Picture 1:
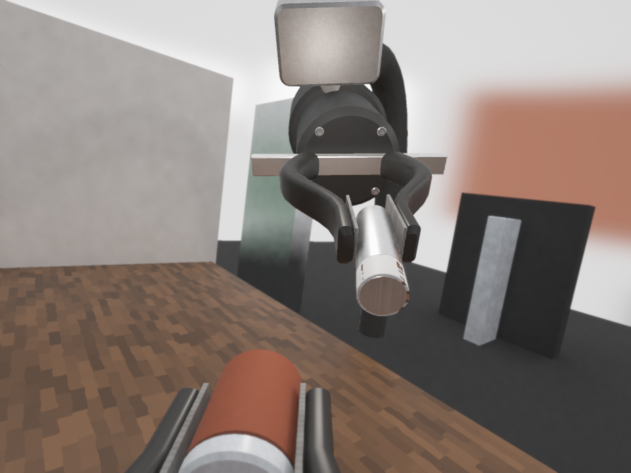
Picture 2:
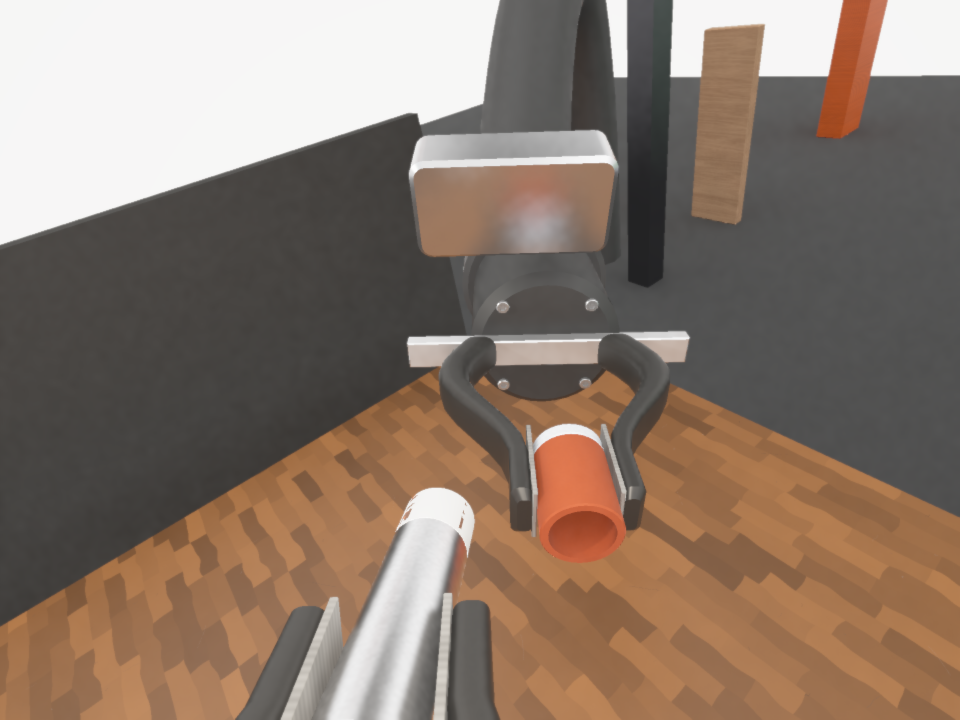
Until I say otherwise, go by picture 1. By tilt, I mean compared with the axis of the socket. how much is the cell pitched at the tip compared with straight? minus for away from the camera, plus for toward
-13°
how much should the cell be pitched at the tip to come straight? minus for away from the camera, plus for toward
+13°
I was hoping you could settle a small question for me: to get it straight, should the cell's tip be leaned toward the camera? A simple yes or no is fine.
Yes
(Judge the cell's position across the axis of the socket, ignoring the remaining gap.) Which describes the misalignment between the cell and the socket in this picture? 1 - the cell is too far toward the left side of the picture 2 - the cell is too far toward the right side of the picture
2
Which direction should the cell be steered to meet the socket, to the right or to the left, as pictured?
It should be steered to the left.
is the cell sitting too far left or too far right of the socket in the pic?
too far right
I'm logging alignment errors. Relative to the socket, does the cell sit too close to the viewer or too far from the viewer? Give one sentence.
It sits too close to the viewer.
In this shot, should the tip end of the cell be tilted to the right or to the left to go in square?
It should be tilted to the right.
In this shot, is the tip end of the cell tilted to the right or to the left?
It's tilted to the left.
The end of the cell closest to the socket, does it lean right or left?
It leans left.
